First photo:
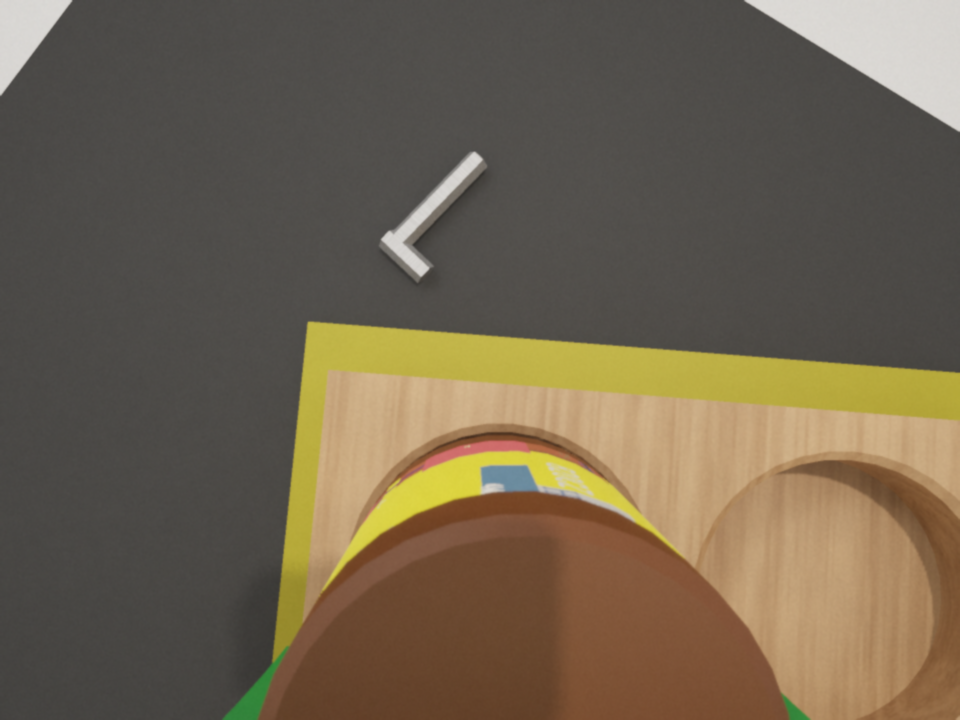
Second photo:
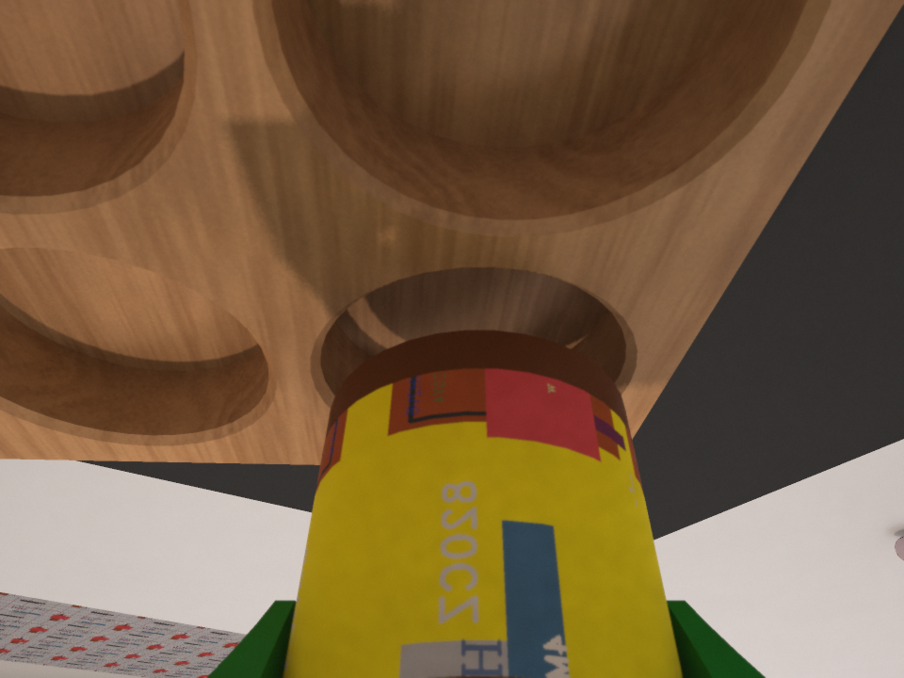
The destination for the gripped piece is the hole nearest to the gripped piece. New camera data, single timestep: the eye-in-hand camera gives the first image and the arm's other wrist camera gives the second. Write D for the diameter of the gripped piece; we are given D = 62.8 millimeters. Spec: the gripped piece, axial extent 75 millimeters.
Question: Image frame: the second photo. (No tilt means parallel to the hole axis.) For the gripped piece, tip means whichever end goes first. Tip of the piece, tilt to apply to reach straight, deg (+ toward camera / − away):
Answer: 7°
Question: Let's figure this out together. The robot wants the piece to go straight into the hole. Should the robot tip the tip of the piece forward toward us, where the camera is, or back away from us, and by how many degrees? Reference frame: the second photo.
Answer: Forward toward us, 7 degrees.
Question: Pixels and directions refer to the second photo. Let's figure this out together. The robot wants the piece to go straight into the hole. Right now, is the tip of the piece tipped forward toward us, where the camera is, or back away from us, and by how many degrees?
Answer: Back away from us, 7 degrees.
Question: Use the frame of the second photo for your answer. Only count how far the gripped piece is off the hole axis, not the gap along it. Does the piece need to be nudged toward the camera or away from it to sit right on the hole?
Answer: Toward it
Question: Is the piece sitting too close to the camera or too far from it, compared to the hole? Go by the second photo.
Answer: Too far
